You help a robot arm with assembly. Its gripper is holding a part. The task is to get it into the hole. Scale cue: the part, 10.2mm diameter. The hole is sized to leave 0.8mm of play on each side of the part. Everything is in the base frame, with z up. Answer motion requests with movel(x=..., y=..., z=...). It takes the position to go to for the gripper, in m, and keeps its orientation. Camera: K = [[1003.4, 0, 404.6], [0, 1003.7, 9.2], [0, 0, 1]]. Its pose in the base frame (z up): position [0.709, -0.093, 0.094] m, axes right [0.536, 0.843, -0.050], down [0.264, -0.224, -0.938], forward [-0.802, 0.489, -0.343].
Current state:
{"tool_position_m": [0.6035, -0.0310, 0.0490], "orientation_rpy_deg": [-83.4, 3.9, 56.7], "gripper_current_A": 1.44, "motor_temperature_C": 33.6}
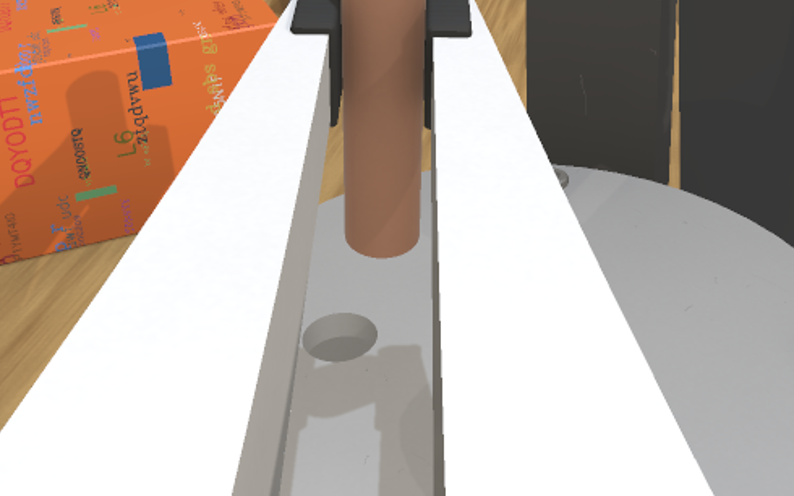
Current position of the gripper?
[0.6035, -0.0310, 0.0490]

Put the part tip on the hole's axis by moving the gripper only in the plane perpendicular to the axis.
movel(x=0.5891, y=-0.0318, z=0.0490)
